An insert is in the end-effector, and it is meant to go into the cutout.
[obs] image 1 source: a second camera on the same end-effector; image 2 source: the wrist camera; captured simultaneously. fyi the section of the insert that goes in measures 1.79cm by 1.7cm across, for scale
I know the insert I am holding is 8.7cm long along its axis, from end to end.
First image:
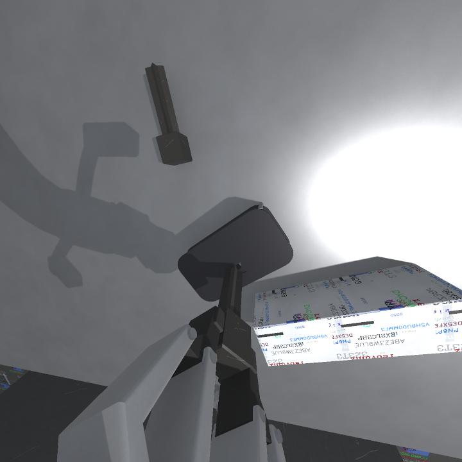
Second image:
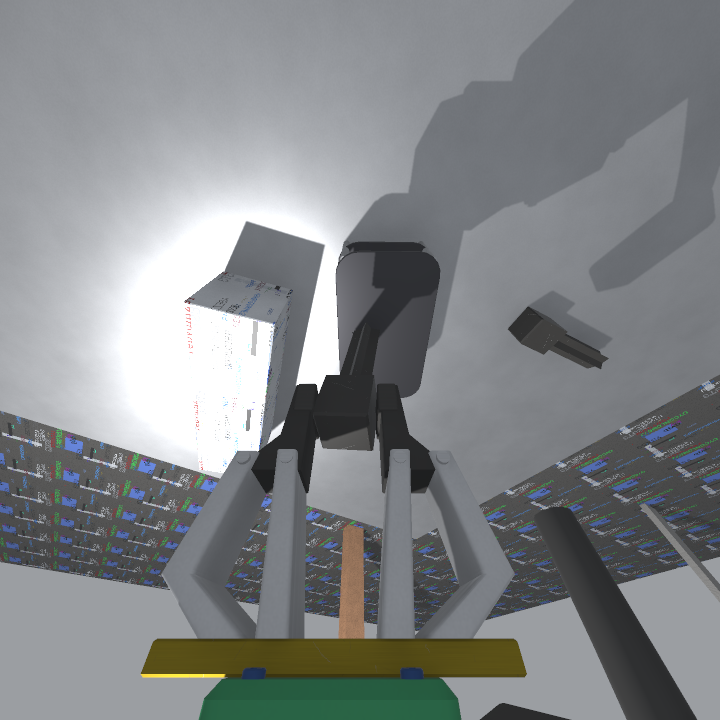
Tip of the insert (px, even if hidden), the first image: [233, 271]
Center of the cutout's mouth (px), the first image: [237, 270]
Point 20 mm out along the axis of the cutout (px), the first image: [233, 281]
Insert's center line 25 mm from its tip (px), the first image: [231, 288]
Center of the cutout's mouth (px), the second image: [365, 336]
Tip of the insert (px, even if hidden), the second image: [367, 333]
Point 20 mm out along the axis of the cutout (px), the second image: [366, 352]
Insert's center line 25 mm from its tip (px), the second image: [362, 353]
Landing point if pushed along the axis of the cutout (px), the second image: [367, 332]
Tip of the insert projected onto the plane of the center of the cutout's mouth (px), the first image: [233, 271]
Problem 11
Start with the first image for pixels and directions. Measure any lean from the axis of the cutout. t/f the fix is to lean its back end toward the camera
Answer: true
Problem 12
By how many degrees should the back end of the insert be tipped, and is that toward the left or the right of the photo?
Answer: 6°, toward the left.
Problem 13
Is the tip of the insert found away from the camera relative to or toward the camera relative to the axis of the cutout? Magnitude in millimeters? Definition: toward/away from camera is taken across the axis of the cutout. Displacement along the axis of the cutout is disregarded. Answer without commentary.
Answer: Away, 2 mm
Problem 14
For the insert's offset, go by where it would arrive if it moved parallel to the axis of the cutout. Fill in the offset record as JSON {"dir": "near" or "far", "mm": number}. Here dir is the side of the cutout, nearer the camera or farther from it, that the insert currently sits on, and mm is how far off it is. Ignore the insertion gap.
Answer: {"dir": "far", "mm": 2}
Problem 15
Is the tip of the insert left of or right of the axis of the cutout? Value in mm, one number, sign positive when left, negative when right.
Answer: 3
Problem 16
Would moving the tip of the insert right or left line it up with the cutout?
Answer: Right
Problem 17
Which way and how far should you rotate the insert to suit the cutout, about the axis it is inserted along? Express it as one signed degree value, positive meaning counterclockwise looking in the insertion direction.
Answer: -7°
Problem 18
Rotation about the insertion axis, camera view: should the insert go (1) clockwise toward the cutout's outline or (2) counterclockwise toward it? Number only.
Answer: 1
